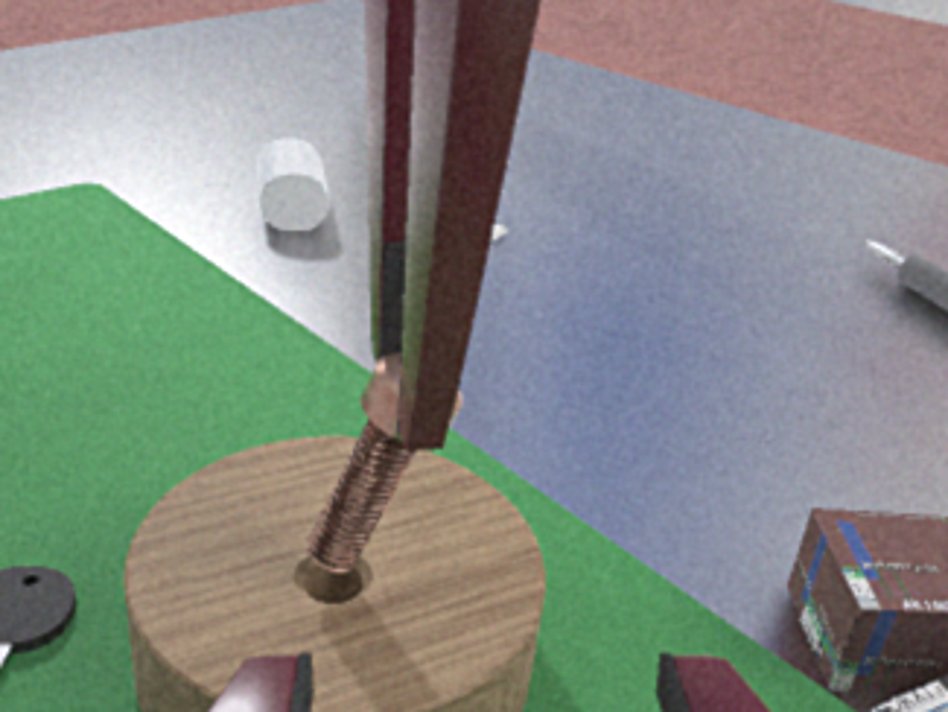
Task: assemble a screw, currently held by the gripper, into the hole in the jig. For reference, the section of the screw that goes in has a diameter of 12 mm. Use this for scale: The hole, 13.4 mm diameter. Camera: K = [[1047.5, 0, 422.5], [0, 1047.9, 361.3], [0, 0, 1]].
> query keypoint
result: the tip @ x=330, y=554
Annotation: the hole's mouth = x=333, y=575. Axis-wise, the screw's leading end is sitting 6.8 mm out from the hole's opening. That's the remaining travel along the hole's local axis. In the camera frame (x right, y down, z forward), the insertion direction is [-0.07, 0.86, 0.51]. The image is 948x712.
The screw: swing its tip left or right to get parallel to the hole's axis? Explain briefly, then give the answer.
Tip at x=330, y=554
30 mm back along its center line: x=385, y=448
If it were straight, that would be at x=333, y=440
The difference has a component of 52.4 px right
At about 4.97 px/mm, that's 52.4 / 4.97 = 10.5 mm
Its upper end leans asin(10.5 / 30) = 20° that way, so its tip points left
So: Right

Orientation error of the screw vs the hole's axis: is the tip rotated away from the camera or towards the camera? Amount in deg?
0°
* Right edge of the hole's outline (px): x=363, y=576
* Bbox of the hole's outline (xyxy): [302, 555, 363, 597]
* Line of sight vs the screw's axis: 52°
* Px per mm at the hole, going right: 4.6
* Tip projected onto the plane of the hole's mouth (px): x=329, y=577
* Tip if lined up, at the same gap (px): x=334, y=552
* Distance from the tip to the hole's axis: 1.0 mm
